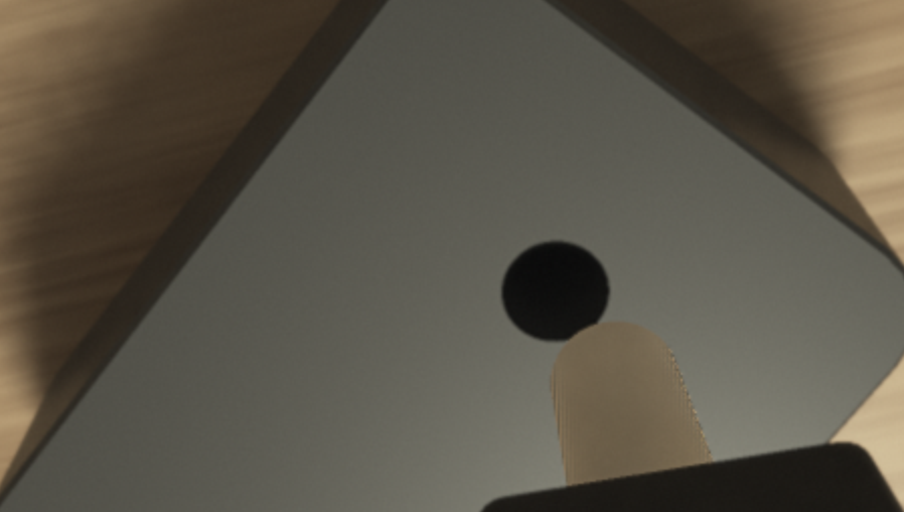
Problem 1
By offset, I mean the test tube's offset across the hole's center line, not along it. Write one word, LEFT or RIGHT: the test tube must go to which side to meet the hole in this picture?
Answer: LEFT
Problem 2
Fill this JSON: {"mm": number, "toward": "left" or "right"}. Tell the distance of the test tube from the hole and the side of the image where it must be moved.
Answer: {"mm": 3.0, "toward": "left"}
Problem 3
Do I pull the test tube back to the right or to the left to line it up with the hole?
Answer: left
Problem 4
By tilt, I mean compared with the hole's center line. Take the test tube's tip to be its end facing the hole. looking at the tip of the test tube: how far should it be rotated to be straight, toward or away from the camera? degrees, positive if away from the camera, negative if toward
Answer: -4°
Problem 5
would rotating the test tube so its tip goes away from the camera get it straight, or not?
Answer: no
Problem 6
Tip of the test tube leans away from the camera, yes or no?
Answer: Yes
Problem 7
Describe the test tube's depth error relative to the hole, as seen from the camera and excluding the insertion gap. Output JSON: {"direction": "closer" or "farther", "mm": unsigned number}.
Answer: {"direction": "closer", "mm": 8.7}
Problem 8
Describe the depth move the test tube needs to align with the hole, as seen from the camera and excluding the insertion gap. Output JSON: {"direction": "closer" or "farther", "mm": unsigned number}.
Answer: {"direction": "farther", "mm": 8.7}
